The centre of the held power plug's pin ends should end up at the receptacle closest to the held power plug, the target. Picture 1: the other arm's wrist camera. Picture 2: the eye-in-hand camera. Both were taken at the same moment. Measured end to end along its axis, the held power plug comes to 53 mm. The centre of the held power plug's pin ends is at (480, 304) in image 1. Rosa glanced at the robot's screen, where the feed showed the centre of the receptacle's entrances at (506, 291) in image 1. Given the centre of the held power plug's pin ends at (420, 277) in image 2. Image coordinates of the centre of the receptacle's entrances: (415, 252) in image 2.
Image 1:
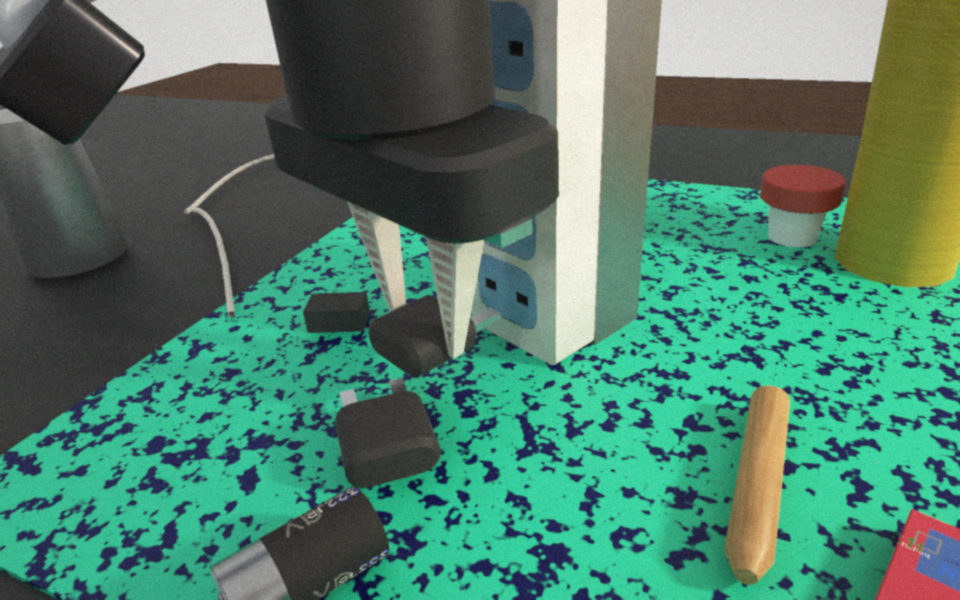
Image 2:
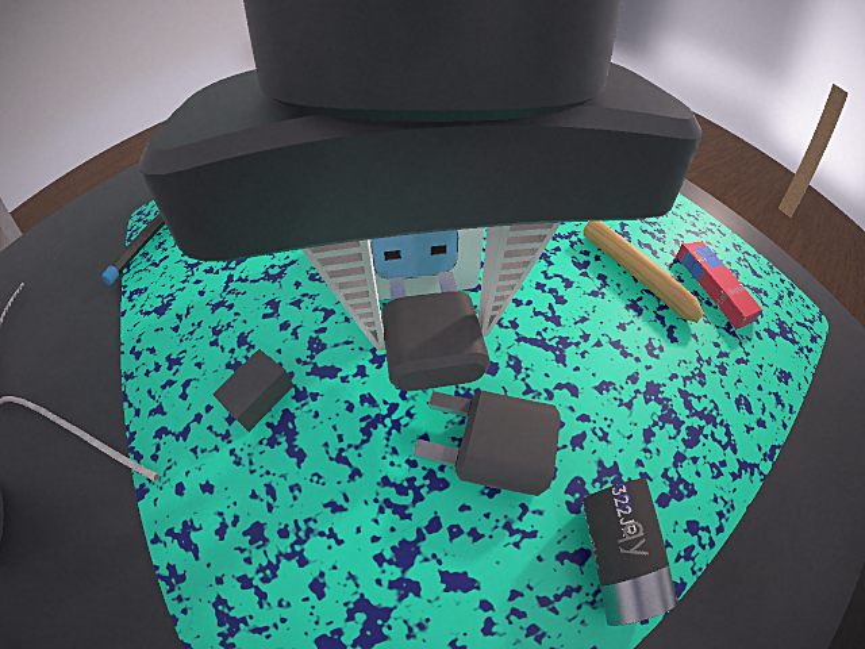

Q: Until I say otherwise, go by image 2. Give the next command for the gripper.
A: It's lined up and straight, so push it straight in.
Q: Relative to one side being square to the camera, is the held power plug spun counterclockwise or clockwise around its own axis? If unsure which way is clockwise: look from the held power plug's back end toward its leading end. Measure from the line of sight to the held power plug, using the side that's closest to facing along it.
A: clockwise
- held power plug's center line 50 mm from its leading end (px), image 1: (394, 348)
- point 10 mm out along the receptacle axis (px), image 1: (491, 299)
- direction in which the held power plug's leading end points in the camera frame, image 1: [0.74, -0.37, 0.56]
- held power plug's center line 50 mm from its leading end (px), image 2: (440, 372)
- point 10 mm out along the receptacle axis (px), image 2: (418, 266)
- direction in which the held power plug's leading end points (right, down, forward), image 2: [-0.16, -0.76, 0.63]
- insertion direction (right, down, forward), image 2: [-0.16, -0.76, 0.62]
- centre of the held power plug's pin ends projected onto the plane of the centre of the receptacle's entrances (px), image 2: (415, 252)
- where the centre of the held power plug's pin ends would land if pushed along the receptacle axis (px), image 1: (506, 291)
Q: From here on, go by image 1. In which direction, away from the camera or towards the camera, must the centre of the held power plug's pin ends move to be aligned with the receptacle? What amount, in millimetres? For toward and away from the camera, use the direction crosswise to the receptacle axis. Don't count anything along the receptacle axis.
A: 0.0 mm
